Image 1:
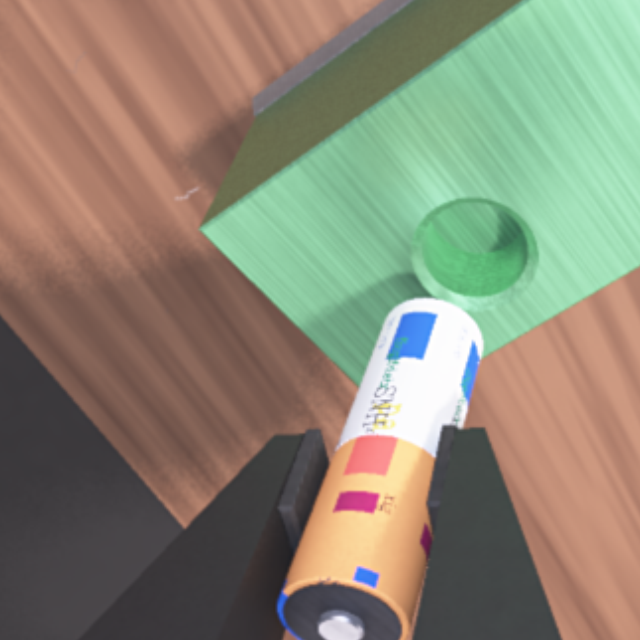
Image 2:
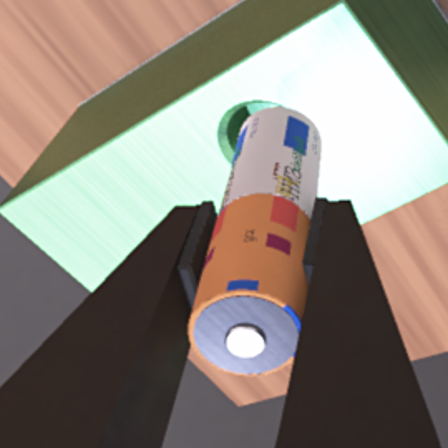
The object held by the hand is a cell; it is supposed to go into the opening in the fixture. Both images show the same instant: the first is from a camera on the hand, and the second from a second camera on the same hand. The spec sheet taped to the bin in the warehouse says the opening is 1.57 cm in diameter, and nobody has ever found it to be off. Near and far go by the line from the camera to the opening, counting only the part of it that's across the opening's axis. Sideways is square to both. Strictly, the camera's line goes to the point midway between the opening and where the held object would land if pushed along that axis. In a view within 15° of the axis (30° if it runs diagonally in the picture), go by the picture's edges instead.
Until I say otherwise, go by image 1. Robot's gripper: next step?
Tilt the cell's tail end 7° right and 5° to the near side, pivoting on its leading end. Move the cell 5 mm right and 8 mm to the near side. Then slide it straight in.
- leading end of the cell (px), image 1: (433,338)
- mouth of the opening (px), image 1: (475,256)
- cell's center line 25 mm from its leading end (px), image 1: (394,460)
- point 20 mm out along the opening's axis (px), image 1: (470,331)
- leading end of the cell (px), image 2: (281,142)
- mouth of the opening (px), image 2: (265,142)
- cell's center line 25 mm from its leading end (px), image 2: (266,223)
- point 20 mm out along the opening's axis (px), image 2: (238,206)
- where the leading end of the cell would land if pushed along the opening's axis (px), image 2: (294,111)
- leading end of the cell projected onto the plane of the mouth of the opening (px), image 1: (437,299)
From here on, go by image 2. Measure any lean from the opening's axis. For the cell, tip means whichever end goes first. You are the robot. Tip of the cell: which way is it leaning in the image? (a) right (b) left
b
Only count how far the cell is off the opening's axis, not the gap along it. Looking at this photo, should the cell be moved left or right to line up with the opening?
It should be moved left.
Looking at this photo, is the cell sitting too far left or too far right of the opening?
It's sitting too far right.
